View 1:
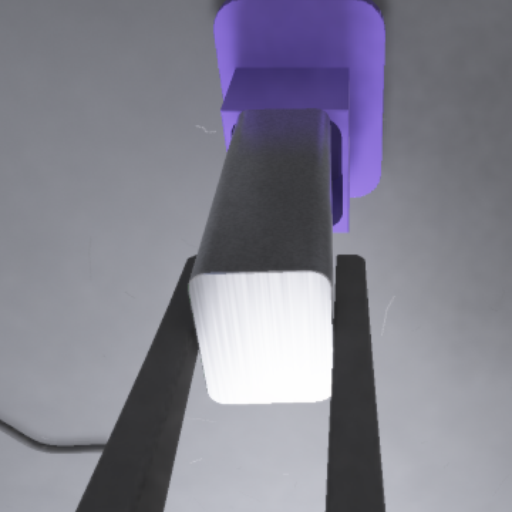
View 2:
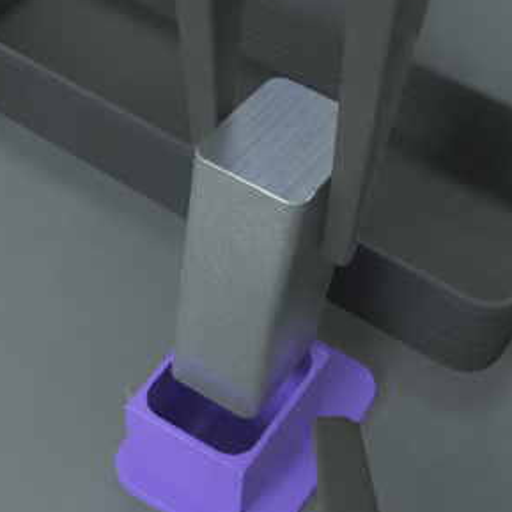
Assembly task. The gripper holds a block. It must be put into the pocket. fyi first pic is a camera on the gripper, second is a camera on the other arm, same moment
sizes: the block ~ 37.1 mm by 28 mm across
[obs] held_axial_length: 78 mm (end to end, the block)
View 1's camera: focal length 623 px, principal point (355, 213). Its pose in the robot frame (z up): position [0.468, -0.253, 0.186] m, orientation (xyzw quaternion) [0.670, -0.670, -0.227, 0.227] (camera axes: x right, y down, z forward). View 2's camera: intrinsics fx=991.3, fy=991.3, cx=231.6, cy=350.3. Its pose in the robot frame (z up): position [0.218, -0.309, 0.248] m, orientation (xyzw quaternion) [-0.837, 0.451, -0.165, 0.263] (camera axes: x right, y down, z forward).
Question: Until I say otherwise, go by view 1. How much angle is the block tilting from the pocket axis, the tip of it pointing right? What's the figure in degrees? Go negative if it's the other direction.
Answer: -1

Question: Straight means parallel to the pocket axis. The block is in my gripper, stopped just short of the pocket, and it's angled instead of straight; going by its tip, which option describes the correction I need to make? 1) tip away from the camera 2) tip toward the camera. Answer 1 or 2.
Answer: 2

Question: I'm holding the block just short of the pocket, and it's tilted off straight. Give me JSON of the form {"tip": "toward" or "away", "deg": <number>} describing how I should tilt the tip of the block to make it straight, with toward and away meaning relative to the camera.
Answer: {"tip": "toward", "deg": 5}

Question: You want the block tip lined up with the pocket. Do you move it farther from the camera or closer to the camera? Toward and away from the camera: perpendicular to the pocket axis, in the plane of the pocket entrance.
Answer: farther

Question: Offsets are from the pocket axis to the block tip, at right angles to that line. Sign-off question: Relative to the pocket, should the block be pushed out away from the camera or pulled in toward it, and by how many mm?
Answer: Out away from the camera, 6.6 mm

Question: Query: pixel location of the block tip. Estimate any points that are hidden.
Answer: (286, 163)

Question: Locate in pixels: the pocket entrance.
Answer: (289, 176)

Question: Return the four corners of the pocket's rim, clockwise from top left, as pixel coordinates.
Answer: (227, 116), (341, 116), (343, 228), (243, 228)

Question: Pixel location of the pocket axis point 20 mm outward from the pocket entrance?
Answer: (283, 213)

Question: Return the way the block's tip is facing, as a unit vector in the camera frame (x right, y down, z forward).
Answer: [-0.04, -0.54, 0.84]

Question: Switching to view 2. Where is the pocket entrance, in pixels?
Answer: (230, 378)

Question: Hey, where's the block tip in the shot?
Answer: (243, 355)

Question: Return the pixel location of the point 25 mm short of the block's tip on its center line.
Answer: (255, 296)

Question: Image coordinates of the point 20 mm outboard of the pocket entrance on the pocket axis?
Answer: (233, 335)

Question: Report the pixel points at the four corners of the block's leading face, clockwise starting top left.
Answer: (236, 294), (318, 339), (250, 424), (165, 373)

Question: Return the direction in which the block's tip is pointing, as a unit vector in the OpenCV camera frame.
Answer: [-0.11, 0.62, 0.77]

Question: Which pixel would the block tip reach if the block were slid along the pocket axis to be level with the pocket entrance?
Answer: (242, 362)

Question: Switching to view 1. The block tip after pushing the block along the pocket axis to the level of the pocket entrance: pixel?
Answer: (287, 158)
